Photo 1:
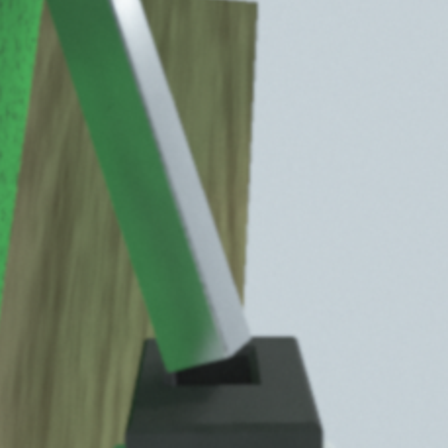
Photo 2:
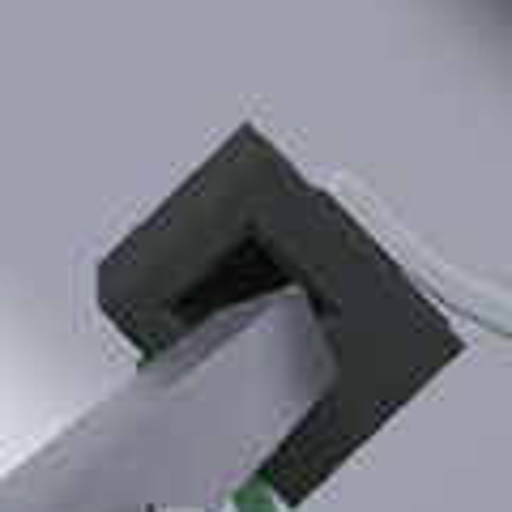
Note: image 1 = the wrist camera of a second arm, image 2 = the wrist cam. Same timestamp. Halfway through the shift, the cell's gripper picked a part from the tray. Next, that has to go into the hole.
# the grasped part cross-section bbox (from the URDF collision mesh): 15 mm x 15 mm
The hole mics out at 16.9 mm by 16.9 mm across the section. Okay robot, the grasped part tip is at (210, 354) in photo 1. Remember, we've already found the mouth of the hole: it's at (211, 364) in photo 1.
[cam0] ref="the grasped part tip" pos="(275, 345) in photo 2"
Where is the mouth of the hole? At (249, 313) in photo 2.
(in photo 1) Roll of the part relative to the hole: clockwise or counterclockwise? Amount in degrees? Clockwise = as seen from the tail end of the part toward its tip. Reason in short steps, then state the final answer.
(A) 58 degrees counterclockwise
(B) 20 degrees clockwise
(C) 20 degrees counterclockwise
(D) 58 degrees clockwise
Across its tip, its midline runs from (179, 362) to (242, 345)
Matched to the hole, that would run from (176, 365) to (244, 342)
So it's rolled about 20° clockwise
Answer: B

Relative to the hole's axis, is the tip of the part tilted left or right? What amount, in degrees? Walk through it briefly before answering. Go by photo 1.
Tip at (210, 354)
50 mm back along its center line: (136, 130)
If it were straight, that would be at (205, 117)
The difference has a component of 72.3 px left
At about 4.81 px/mm, that's 72.3 / 4.81 = 15.0 mm
Its tail end leans asin(15.0 / 50) = 17° that way, so its tip points right
Answer: Right, 17 degrees

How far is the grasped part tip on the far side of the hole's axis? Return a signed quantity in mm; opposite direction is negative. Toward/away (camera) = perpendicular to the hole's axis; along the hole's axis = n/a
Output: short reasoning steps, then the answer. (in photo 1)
Photo 1: tip at (210, 354), hole at (211, 364)
Photo 2: tip at (275, 345), hole at (249, 313)
Let g be the gap along the axis, d the offset away from photo 1's camera, and s the offset to the right in photo 1
s ≈ -0.2 mm
In photo 1 it looks 2.1 mm out along the axis: 0.91 g + 0.42 d = 2.1
In photo 2 it looks 5.8 mm out along the axis: 0.22 g - 0.93 d - 0.3 s = 5.8
Solving: g = 4.6 mm, d = -5.1 mm
Answer: -5.1

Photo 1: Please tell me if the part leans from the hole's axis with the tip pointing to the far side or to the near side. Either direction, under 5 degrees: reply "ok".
Near side

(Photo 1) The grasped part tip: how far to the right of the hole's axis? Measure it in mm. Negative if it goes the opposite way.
-0.2
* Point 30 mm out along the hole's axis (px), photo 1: (208, 230)
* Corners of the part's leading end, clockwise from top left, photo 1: (165, 373), (193, 351), (253, 336), (229, 356)
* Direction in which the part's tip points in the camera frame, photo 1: [0.32, 0.95, -0.07]
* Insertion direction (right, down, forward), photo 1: [0.02, 0.98, 0.17]
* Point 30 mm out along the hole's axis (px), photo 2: (271, 358)
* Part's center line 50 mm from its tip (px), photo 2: (165, 446)
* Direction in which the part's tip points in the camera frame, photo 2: [0.42, -0.04, 0.91]
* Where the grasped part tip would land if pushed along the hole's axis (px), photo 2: (271, 338)
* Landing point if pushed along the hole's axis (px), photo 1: (210, 374)

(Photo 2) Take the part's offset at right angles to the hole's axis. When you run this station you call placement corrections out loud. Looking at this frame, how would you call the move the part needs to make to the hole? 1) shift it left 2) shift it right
1

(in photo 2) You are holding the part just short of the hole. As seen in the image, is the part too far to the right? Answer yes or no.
Yes

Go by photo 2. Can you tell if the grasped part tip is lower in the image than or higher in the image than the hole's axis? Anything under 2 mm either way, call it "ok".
Lower

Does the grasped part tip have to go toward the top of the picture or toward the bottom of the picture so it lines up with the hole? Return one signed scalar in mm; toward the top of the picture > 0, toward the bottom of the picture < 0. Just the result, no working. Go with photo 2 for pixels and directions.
+3.8
